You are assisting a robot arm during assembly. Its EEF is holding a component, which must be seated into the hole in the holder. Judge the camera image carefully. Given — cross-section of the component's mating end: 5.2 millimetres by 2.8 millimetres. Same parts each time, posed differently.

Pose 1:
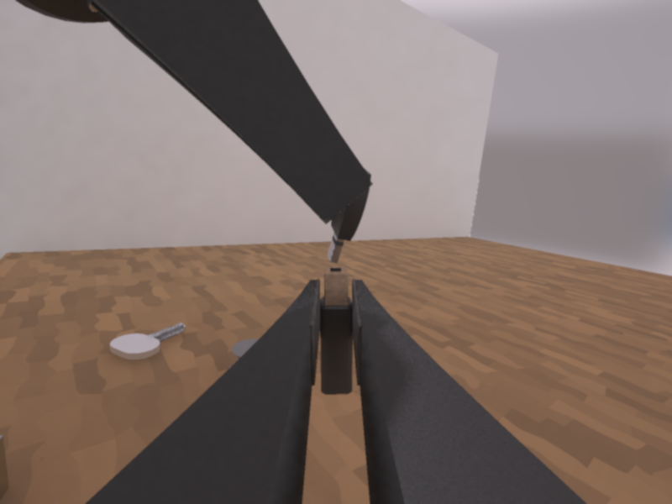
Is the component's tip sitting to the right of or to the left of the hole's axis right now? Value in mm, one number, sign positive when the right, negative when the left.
-1
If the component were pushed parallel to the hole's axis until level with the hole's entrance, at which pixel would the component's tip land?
(332, 269)
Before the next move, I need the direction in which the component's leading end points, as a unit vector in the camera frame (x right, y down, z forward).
[-0.27, 0.88, 0.39]

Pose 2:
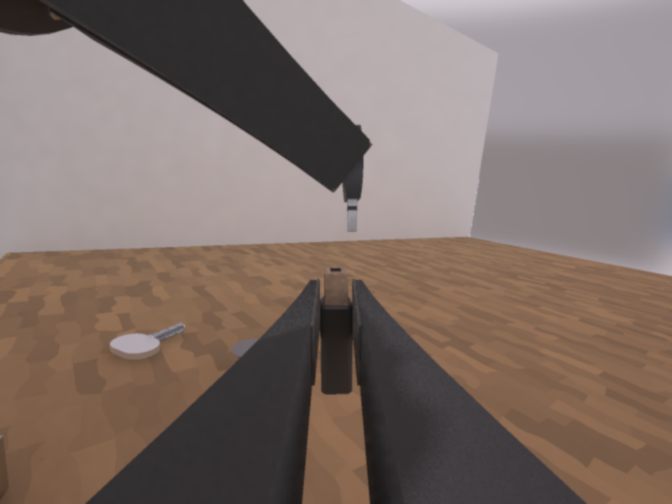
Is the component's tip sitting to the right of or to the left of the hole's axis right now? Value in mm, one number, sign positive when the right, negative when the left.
+5
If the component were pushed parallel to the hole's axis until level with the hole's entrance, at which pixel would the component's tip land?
(351, 273)
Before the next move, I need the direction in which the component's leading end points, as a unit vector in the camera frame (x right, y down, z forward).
[0.00, 1.00, 0.04]

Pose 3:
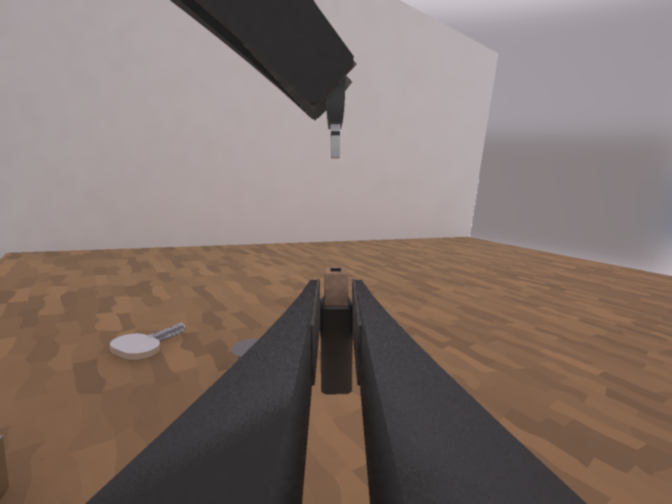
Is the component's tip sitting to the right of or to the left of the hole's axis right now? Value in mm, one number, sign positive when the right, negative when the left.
0
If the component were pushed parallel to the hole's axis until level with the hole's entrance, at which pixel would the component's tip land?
(335, 269)
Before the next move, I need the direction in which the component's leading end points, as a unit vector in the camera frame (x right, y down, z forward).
[0.00, 0.99, 0.16]

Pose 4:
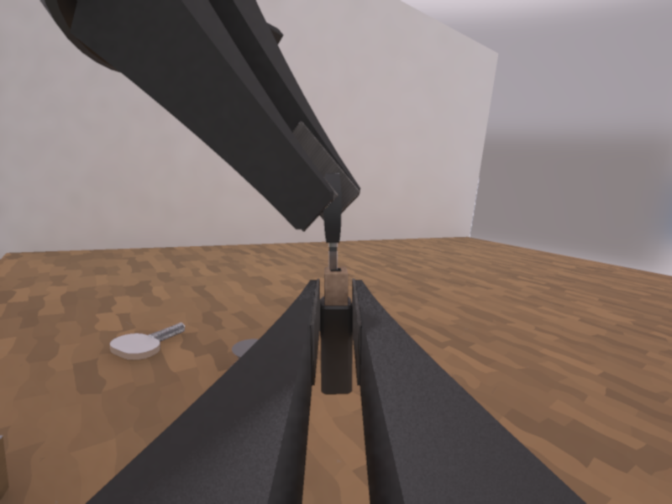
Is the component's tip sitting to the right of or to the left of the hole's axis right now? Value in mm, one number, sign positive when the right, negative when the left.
-1
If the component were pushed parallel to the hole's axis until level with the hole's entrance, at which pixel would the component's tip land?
(333, 268)
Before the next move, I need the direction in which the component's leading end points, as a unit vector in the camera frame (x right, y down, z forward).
[0.00, 0.97, 0.23]

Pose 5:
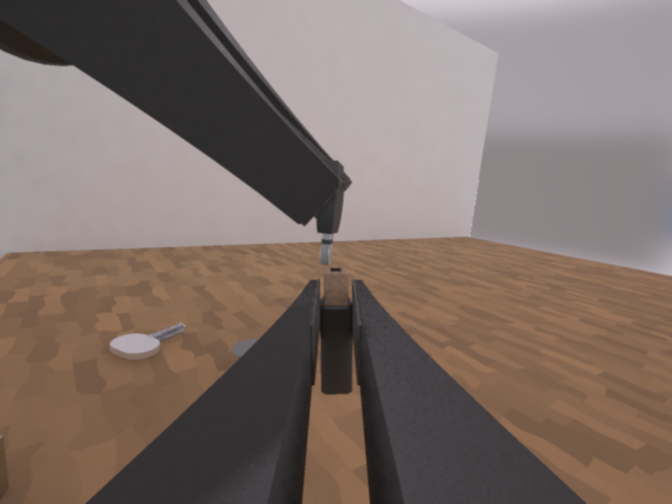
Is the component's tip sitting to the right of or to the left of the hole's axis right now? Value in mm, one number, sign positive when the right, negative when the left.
-3
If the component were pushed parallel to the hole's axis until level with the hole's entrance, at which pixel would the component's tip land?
(325, 273)
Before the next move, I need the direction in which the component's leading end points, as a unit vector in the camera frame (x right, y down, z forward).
[-0.09, 0.99, 0.11]

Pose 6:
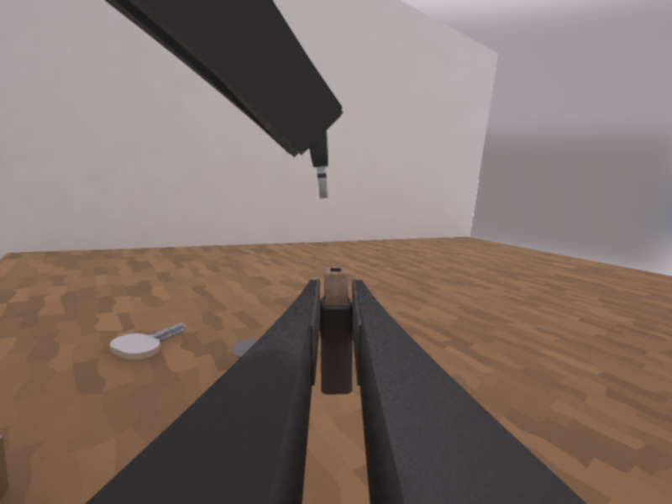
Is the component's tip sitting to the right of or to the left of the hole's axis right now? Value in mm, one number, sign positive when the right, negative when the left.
-4
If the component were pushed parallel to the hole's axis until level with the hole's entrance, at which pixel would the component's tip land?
(324, 269)
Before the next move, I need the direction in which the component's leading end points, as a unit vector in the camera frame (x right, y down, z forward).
[0.09, 0.97, 0.23]

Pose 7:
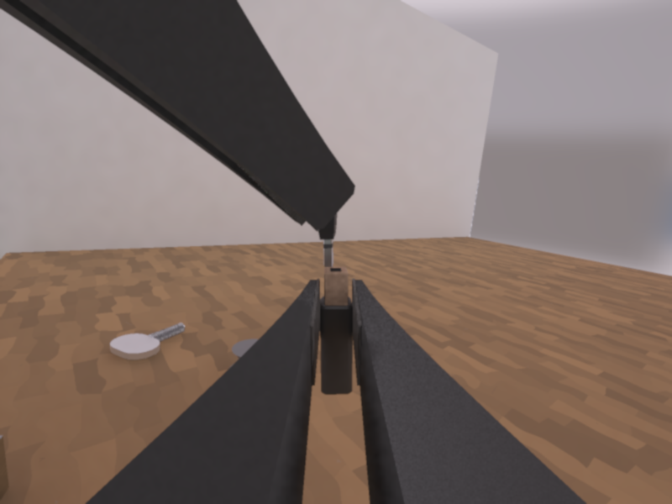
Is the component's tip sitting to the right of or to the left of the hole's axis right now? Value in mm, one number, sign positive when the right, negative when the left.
-2
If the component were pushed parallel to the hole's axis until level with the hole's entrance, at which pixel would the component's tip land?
(328, 269)
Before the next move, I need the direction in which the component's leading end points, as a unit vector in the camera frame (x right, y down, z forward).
[0.02, 0.98, 0.21]

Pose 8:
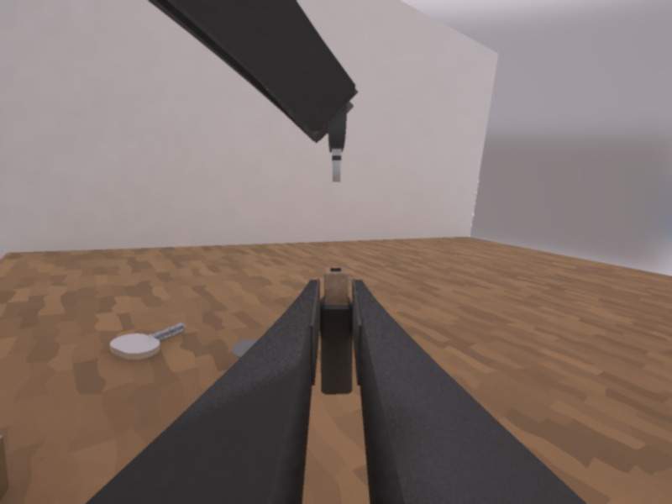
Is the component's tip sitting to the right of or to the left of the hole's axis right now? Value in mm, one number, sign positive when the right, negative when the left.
0
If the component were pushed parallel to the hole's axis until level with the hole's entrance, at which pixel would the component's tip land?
(336, 269)
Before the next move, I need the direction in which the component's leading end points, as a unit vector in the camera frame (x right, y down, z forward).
[0.00, 0.99, 0.15]
